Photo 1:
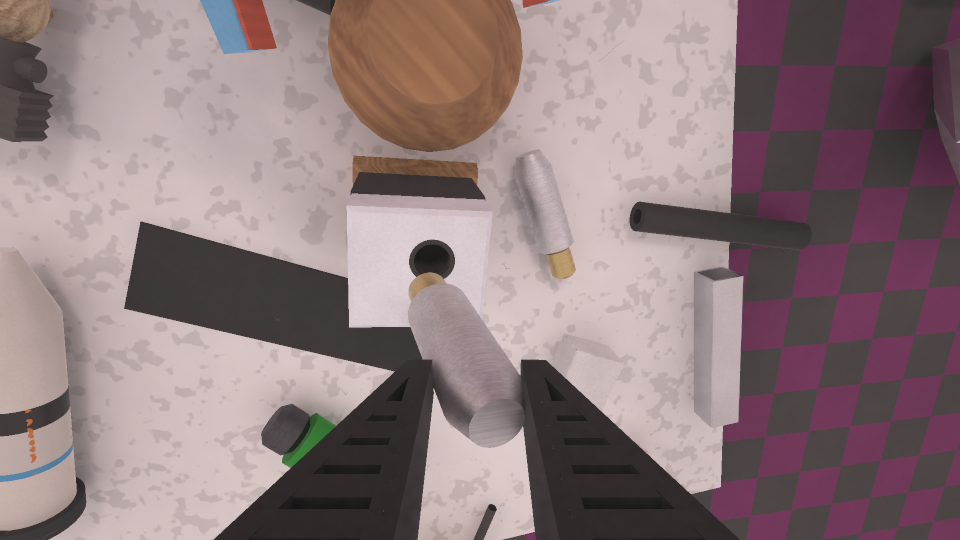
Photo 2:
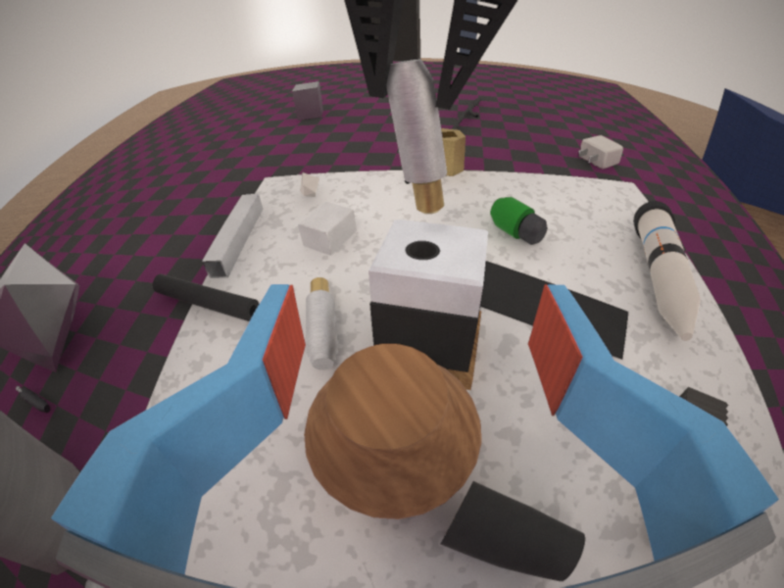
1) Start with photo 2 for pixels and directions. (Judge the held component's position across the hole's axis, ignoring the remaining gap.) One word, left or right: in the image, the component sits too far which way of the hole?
right

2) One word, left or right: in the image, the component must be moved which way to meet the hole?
left

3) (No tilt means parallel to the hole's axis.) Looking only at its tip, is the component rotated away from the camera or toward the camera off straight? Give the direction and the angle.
Toward the camera, 2°

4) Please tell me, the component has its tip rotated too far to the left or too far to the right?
Too far to the right.

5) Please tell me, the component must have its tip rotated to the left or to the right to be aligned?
To the left.

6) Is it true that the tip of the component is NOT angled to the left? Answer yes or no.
yes
